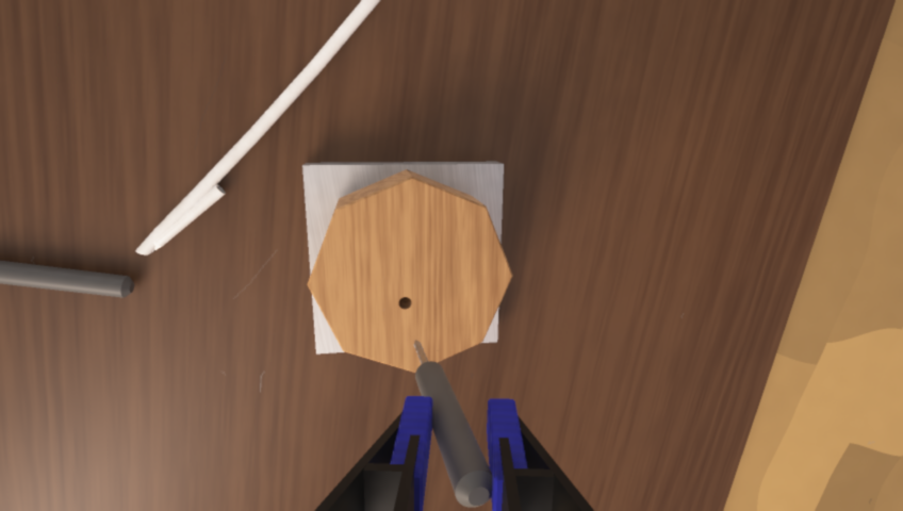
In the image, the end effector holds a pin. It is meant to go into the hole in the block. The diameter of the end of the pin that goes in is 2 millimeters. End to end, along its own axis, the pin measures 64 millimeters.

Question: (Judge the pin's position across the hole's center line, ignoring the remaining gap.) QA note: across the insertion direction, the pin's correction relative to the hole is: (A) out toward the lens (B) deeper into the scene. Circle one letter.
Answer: A

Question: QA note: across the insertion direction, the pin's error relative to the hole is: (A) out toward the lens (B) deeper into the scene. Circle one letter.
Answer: B

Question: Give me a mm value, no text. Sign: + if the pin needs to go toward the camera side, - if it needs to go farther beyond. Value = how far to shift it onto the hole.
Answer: 7.7

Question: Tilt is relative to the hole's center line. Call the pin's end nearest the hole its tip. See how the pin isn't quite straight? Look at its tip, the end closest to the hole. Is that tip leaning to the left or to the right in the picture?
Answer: Left

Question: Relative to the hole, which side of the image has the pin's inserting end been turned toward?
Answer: Left

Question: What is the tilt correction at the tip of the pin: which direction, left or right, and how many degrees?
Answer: Right, 4°

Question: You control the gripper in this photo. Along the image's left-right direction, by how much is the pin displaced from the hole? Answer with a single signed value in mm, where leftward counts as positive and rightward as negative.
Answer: -0.8 mm
